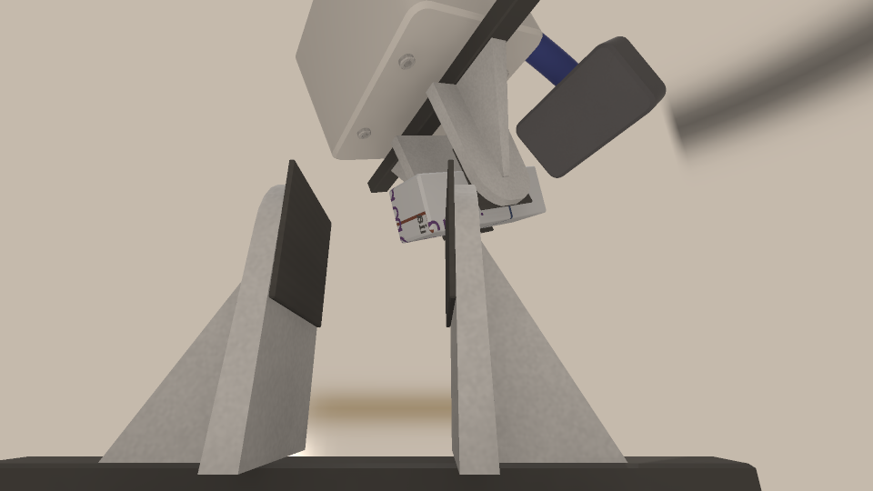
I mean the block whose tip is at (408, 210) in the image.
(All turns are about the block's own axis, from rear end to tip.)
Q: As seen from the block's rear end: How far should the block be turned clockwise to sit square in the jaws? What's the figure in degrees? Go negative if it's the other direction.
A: 15

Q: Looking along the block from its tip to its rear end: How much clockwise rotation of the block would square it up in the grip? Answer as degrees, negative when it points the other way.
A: -15
